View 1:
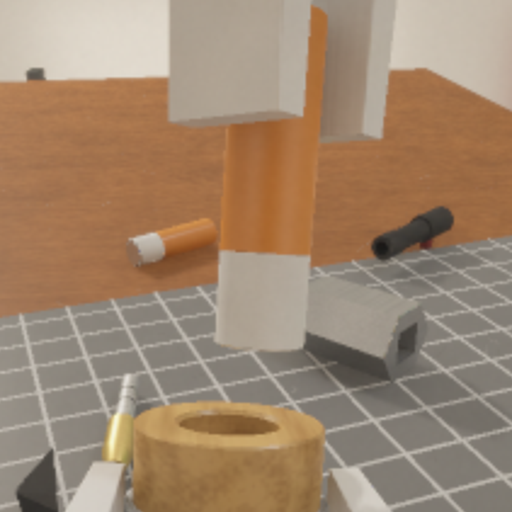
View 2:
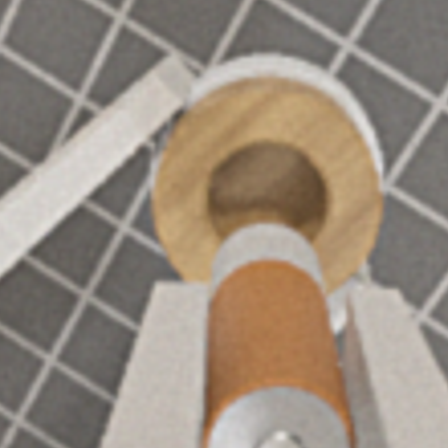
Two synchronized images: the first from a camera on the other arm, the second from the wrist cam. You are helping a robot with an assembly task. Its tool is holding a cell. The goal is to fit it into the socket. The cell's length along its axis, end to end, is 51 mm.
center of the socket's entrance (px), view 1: (229, 421)
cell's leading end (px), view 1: (259, 346)
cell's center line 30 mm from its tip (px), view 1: (271, 152)
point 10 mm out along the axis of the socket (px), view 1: (232, 363)
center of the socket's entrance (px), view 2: (267, 204)
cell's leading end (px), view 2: (265, 275)
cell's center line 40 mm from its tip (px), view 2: (275, 406)
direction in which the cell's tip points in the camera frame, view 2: [-0.05, -0.22, 0.98]
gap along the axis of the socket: 0.0137 m
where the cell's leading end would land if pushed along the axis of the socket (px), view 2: (264, 245)
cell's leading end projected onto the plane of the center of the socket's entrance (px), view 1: (255, 428)
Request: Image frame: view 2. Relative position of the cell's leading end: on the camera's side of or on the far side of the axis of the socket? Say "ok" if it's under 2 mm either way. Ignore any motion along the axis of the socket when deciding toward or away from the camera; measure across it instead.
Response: far side
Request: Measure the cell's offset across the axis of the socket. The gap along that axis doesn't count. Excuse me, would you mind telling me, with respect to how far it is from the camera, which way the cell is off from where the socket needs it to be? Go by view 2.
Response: Too far from the camera
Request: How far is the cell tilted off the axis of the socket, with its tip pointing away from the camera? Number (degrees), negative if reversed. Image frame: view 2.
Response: -1
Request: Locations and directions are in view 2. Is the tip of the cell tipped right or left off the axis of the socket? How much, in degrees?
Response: left, 1 deg
